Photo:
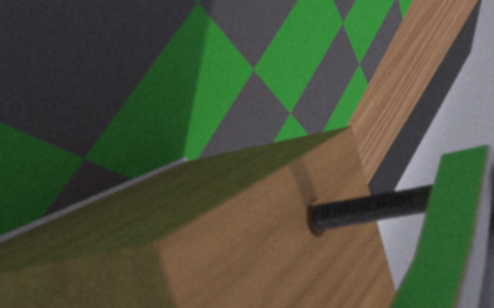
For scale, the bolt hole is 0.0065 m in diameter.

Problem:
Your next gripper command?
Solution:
It's lined up and straight, so push it straight in.
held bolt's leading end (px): [318, 217]
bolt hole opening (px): [316, 217]
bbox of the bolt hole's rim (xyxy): [308, 202, 324, 232]
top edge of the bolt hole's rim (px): [315, 202]
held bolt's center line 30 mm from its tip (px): [450, 194]
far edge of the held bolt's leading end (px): [324, 216]
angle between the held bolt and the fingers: 91°
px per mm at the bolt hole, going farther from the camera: 2.4
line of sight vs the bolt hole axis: 61°

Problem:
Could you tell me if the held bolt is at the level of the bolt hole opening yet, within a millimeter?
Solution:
yes
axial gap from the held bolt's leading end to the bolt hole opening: 0.3 mm
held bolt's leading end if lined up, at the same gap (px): [317, 217]
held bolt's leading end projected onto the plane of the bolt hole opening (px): [317, 217]
